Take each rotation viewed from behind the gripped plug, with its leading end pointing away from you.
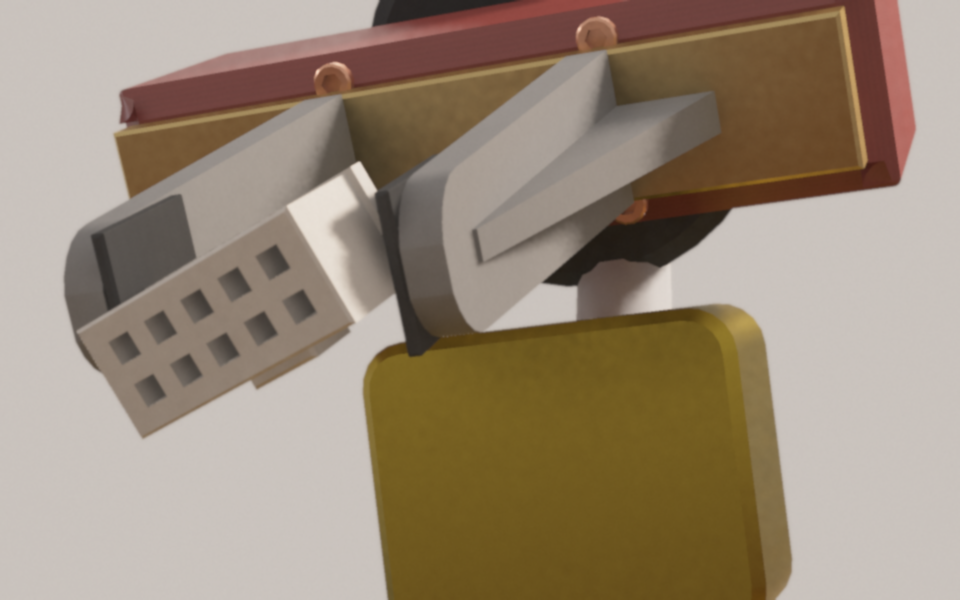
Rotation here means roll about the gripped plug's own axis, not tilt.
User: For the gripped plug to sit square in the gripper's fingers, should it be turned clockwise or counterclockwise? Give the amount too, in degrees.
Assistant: counterclockwise, 20°
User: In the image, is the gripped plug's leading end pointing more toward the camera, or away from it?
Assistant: toward
